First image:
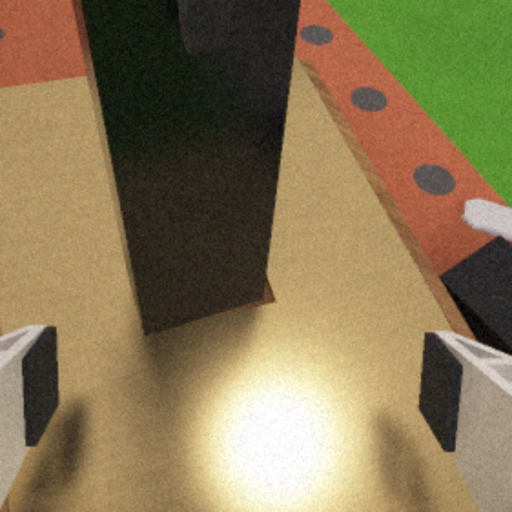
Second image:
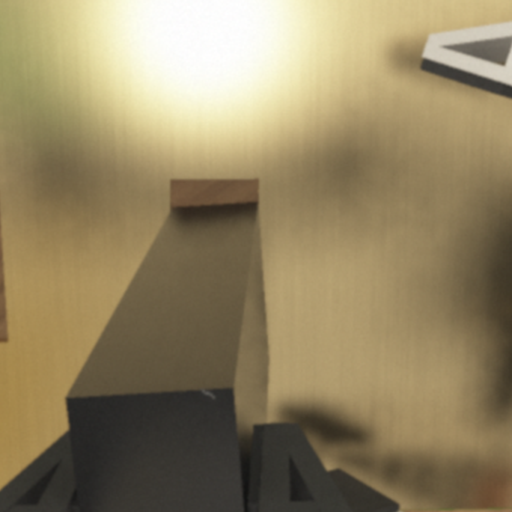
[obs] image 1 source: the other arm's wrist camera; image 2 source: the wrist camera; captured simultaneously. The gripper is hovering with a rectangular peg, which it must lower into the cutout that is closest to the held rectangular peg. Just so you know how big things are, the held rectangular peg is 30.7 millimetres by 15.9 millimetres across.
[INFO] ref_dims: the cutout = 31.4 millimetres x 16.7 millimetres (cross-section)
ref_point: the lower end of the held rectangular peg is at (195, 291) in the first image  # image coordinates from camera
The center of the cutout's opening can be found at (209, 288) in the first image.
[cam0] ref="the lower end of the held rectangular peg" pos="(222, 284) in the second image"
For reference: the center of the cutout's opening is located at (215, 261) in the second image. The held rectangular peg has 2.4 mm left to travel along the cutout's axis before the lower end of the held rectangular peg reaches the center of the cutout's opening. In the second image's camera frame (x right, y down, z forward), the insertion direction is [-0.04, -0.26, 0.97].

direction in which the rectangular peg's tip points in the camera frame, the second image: [0.00, -0.27, 0.96]
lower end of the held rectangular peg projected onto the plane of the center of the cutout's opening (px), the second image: (222, 281)
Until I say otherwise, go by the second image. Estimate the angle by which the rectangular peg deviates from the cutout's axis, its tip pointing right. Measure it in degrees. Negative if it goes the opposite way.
2
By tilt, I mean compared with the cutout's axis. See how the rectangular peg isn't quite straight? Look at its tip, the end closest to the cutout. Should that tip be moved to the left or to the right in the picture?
Left
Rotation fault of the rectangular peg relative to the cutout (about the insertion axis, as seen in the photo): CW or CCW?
CCW
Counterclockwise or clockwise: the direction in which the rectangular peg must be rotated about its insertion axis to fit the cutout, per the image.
clockwise
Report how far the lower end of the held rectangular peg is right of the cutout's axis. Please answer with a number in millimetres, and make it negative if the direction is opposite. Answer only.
1.2
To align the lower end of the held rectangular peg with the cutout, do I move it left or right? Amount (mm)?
left, 1.2 mm
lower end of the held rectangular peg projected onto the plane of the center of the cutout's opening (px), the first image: (195, 295)
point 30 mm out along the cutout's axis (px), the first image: (211, 220)
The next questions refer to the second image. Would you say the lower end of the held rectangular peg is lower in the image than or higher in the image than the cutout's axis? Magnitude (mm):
lower, 4.0 mm
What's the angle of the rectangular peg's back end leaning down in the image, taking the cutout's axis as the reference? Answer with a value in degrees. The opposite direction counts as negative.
1
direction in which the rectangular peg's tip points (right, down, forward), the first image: [-0.03, 0.66, 0.75]
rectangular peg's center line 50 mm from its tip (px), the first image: (189, 151)
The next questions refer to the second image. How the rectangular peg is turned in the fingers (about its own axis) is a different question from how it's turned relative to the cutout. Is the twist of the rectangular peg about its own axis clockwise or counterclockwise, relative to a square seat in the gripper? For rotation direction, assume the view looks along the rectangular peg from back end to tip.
counterclockwise
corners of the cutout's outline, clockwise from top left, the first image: (143, 274), (256, 249), (276, 301), (156, 331)
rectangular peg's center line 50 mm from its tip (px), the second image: (204, 364)
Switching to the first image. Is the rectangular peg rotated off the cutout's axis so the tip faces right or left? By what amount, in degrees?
right, 1°
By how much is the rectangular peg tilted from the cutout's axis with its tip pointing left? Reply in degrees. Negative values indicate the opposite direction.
-1
